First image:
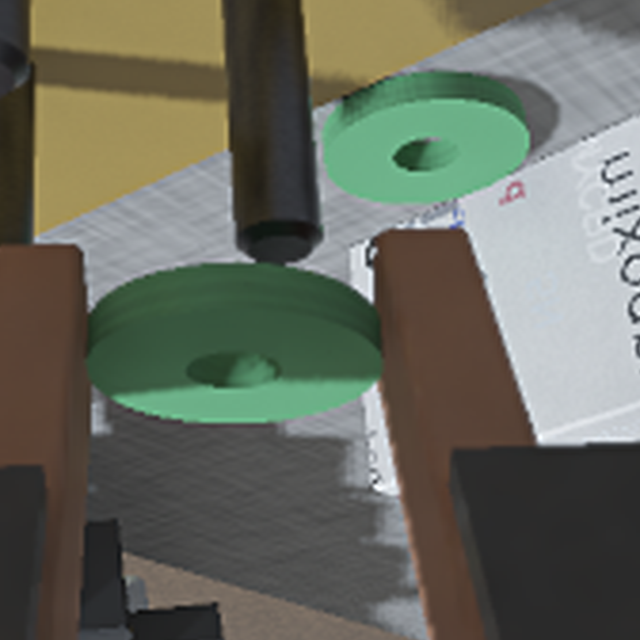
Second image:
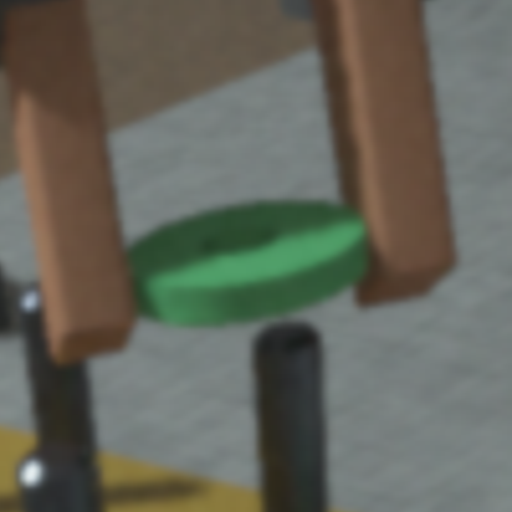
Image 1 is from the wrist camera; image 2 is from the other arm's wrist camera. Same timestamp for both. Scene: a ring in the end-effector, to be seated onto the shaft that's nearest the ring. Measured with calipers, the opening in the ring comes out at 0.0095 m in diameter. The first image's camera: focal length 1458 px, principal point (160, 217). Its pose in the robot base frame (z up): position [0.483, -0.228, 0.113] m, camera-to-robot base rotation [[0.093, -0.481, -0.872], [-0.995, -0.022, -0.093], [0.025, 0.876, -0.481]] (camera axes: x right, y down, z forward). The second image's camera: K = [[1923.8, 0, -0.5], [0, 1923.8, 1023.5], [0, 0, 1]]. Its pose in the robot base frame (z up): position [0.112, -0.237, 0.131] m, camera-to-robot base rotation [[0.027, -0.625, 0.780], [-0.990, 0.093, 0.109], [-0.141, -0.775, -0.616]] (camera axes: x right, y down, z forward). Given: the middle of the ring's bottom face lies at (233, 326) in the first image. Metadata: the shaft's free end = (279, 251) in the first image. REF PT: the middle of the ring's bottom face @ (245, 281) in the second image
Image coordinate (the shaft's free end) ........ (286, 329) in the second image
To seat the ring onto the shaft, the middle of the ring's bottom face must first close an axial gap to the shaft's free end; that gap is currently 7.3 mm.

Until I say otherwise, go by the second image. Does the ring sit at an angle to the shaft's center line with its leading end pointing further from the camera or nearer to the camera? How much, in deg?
1° further

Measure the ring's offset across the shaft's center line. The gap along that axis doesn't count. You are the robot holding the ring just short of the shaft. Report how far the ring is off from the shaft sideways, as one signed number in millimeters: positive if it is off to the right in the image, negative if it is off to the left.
-4.6 mm

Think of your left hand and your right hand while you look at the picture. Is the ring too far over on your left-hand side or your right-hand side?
It's too far over on the left-hand side.

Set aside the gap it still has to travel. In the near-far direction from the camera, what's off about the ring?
It's too near the camera.

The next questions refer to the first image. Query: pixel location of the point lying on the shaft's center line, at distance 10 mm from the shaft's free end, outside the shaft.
(286, 341)

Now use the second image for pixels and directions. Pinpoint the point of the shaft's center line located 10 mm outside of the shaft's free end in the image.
(282, 247)

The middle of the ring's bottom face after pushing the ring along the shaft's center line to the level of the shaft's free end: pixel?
(249, 341)

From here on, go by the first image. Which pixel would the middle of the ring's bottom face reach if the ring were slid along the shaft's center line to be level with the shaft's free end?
(229, 261)

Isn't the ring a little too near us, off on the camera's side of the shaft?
No

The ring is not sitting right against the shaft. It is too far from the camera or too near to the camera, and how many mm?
Too far from the camera, by 1.6 mm.
